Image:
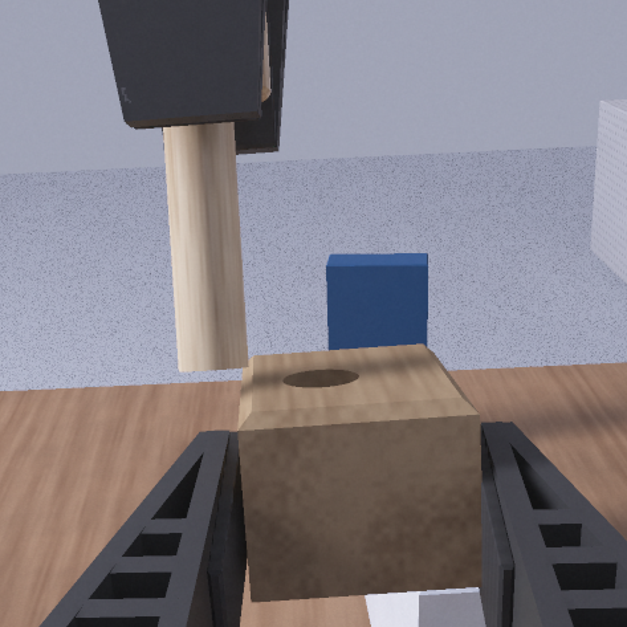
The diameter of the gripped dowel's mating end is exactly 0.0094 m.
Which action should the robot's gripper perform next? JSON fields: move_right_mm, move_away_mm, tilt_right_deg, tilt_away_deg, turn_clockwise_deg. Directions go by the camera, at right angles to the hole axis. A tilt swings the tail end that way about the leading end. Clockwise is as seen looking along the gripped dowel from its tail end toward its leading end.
{"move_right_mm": 14.2, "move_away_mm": -0.5, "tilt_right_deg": -1, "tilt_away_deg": -10, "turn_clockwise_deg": 0}

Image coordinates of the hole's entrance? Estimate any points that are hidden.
[320, 378]

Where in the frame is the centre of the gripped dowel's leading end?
[213, 369]

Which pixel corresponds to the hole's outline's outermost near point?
[323, 387]

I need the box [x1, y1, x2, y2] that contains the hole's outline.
[282, 369, 359, 387]

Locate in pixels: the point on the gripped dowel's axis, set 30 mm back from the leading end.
[199, 143]

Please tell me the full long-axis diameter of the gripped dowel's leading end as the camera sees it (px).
70 px

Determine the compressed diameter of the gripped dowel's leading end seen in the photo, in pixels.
3 px

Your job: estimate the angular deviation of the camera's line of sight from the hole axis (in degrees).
77°

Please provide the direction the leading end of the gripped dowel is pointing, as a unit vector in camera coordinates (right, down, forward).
[0.06, 1.00, 0.04]

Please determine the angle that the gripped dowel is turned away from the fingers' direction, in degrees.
0°

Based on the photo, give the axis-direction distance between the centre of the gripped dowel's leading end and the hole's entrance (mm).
2 mm

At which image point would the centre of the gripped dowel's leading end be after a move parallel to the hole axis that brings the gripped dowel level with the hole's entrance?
[215, 385]

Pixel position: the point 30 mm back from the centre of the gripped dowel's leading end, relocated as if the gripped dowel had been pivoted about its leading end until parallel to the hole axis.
[194, 140]
